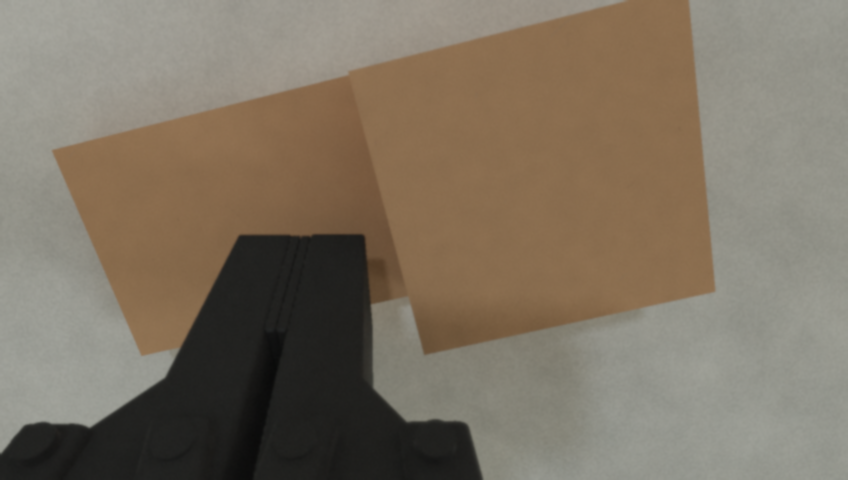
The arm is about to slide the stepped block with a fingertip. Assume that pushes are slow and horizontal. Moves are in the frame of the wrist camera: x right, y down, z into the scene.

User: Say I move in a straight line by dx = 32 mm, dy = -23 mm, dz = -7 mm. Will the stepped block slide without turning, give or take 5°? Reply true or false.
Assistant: true
